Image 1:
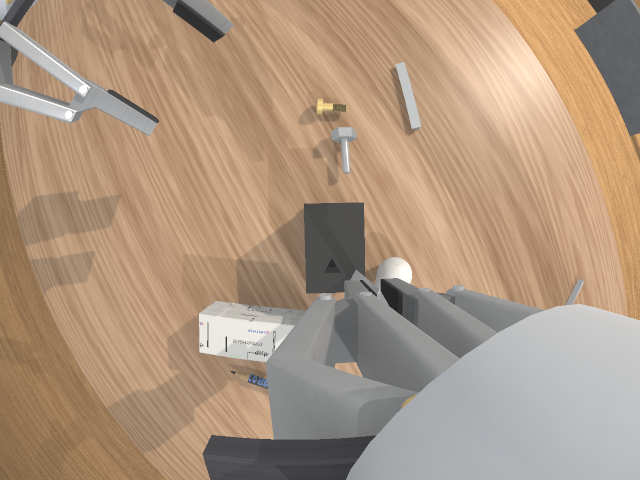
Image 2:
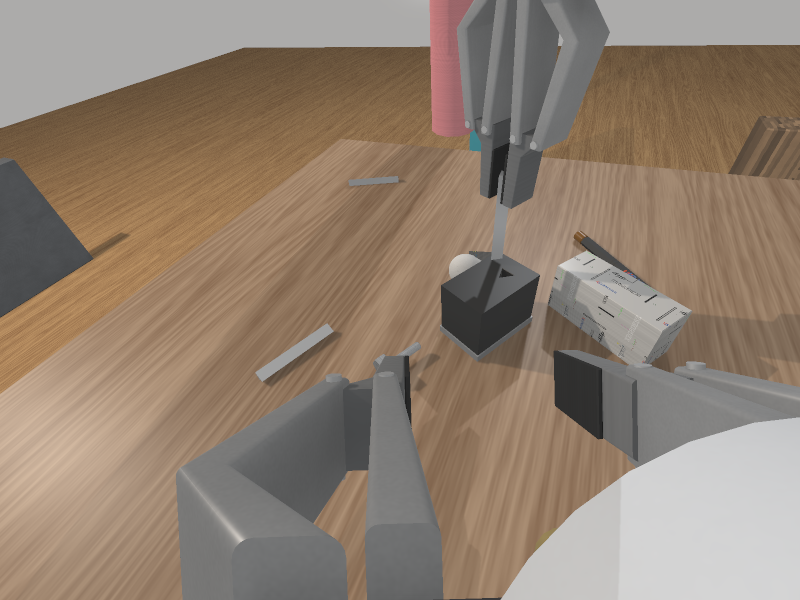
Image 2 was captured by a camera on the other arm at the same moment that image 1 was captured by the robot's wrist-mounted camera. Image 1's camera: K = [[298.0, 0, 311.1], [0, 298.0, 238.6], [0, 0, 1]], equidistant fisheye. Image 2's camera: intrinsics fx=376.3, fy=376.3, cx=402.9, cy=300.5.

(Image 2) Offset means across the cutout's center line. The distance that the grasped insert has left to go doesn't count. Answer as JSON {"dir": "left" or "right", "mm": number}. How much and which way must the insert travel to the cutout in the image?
{"dir": "right", "mm": 9.2}
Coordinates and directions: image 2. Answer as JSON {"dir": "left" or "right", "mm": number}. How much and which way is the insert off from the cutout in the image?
{"dir": "left", "mm": 9.2}
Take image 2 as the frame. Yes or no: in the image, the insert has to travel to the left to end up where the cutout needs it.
No
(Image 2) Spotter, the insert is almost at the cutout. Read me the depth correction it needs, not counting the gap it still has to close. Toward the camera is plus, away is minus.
+15.5 mm
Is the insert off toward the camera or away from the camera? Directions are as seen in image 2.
away from the camera
